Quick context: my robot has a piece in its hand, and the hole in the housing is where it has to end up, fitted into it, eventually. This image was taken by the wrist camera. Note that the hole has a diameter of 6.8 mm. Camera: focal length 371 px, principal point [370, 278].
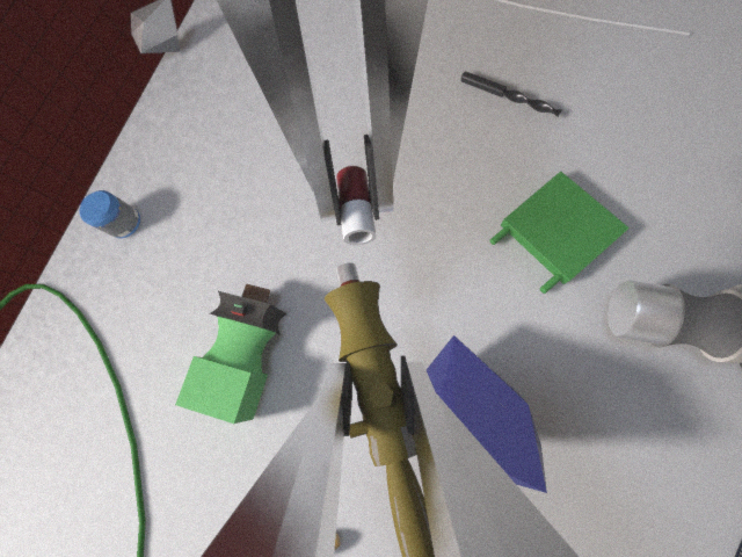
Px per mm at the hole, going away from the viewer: 1.6
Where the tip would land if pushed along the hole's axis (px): [344, 254]
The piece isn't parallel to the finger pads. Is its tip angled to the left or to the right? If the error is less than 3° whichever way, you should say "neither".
Left
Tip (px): [345, 267]
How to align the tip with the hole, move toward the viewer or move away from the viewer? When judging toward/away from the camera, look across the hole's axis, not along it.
Toward
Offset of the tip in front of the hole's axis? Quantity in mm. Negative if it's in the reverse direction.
-10.4
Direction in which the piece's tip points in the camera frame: [-0.26, -0.90, 0.36]
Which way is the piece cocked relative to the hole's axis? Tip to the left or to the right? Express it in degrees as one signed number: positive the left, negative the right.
8
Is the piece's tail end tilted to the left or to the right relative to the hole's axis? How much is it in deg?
Right, 8°
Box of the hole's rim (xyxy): [348, 232, 371, 242]
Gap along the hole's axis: 4.5 mm
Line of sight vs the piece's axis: 66°
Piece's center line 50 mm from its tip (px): [388, 430]
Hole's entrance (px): [359, 237]
